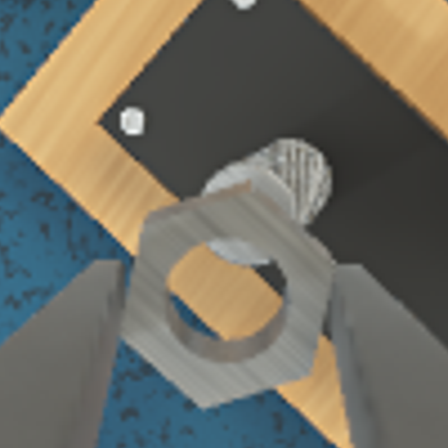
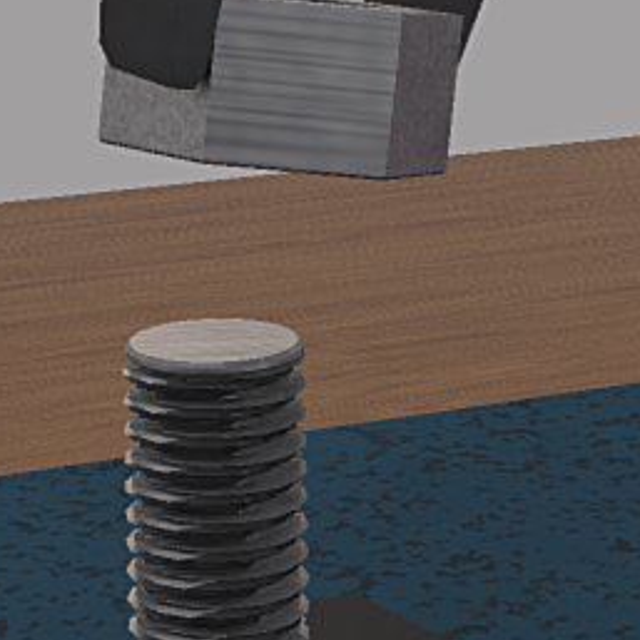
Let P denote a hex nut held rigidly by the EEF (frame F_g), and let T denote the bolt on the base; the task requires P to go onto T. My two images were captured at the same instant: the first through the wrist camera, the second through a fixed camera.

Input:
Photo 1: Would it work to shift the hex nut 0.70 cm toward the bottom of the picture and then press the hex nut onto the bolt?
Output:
Not yet. That move goes the wrong way. Swing the hex nut's tail end 9.9° left, pivoting on its leading end. Shift the hex nut 0.70 cm toward the top of the picture. Then slide it straight on.
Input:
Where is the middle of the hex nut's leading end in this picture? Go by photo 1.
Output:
(226, 282)
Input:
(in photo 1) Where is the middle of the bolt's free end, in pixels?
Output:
(245, 216)
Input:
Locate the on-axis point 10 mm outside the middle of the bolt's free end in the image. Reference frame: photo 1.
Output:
(234, 225)
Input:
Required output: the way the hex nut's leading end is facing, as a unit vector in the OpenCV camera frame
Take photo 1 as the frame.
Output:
[0.04, -0.18, 0.98]
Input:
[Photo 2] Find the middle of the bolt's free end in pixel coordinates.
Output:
(214, 339)
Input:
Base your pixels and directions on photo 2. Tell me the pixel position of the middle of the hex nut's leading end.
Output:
(273, 158)
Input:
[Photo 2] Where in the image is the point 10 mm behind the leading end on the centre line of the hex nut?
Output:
(286, 40)
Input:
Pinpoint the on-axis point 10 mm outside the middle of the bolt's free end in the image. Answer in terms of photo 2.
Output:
(211, 226)
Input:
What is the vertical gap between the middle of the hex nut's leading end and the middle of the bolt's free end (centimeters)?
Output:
1.68 cm
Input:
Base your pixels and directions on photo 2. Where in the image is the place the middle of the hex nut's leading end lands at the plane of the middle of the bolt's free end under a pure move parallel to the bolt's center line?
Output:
(276, 352)
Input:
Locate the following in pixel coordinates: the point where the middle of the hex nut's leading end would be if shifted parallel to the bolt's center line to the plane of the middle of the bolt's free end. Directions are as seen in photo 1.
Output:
(246, 262)
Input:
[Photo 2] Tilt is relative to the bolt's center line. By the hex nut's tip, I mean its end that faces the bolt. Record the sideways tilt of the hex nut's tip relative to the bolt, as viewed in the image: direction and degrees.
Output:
Left, 6.8°
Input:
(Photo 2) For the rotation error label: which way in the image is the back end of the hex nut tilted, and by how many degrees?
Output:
Right, 6.8°
